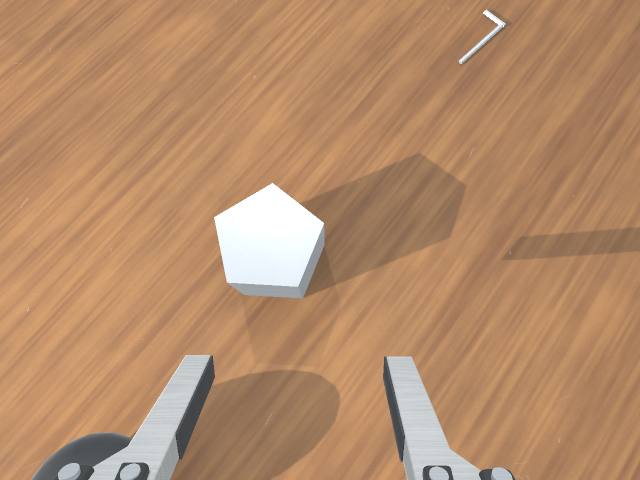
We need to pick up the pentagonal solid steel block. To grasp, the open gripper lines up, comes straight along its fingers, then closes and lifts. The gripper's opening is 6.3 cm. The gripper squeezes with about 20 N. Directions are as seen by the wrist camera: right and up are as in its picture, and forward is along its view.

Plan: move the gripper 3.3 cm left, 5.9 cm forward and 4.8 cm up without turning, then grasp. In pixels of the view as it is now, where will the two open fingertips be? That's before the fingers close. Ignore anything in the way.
(181, 238) and (302, 238)

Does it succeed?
No.

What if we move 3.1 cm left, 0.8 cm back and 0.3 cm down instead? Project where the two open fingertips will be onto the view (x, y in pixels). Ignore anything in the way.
(120, 381) and (299, 382)

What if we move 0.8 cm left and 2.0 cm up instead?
(192, 313) and (362, 314)

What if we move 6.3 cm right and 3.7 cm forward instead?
(371, 340) and (507, 341)

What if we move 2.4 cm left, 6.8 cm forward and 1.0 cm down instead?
(202, 345) and (318, 346)

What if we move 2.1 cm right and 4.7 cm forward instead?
(282, 335) and (411, 336)

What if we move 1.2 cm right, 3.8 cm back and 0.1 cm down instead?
(222, 412) and (450, 414)
